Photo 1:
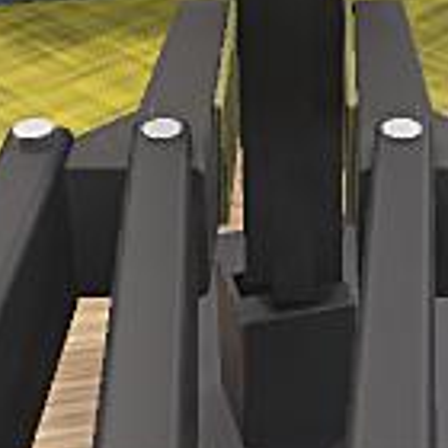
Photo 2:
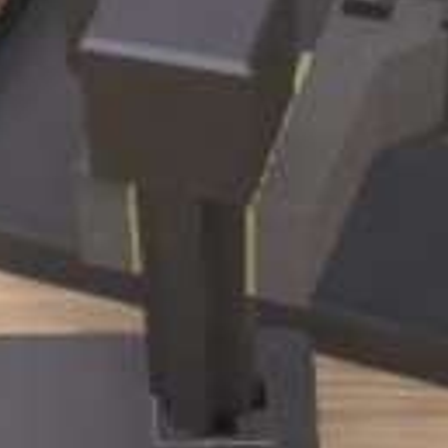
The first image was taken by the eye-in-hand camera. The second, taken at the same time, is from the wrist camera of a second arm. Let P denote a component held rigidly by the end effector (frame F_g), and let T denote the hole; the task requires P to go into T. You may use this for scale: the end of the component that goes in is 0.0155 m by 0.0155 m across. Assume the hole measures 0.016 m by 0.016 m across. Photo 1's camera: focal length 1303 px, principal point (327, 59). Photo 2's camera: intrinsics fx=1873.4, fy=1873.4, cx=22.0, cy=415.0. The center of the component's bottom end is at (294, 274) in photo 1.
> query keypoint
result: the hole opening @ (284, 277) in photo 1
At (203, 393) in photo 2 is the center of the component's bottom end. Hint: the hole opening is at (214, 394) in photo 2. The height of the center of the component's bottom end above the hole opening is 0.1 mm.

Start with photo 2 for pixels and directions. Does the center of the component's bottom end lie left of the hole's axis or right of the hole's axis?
left
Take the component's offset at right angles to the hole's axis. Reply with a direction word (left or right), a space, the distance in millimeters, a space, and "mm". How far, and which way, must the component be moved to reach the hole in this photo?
right 1.8 mm
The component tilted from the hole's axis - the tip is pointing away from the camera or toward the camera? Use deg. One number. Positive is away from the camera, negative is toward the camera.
0
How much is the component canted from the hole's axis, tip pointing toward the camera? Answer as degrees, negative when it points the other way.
0
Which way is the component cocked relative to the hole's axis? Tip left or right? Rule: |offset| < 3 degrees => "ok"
ok
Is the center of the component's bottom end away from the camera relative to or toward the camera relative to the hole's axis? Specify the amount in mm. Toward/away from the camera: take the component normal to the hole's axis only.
away, 0.1 mm
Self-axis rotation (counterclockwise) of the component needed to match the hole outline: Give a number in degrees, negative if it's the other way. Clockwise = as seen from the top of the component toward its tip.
17
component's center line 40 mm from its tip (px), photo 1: (291, 53)
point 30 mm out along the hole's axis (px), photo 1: (280, 115)
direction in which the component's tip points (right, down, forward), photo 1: [0.00, 0.89, 0.46]
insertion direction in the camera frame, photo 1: [0.00, 0.89, 0.46]
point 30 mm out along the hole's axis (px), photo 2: (211, 265)
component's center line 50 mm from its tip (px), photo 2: (195, 164)
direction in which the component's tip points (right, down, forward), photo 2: [0.10, 0.61, 0.79]
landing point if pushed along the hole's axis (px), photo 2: (203, 394)
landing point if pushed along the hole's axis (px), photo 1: (294, 275)
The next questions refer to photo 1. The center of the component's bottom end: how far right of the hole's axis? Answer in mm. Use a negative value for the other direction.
1.7
